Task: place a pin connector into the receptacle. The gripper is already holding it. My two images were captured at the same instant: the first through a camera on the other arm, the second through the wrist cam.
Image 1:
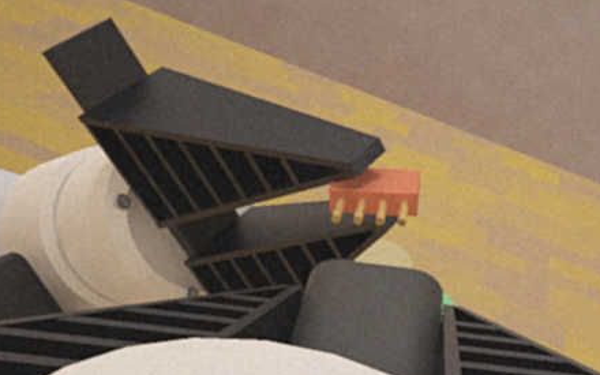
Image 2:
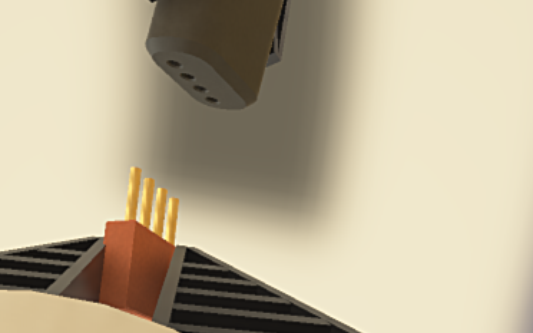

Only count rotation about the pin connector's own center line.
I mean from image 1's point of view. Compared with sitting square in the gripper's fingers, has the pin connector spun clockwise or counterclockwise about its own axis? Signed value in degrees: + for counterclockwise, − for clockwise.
-27
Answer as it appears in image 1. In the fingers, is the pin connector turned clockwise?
yes
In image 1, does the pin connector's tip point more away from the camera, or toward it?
toward
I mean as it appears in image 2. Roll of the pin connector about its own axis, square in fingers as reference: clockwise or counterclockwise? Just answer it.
counterclockwise
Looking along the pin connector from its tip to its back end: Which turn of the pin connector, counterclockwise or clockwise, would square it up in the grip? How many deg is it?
counterclockwise, 27 deg
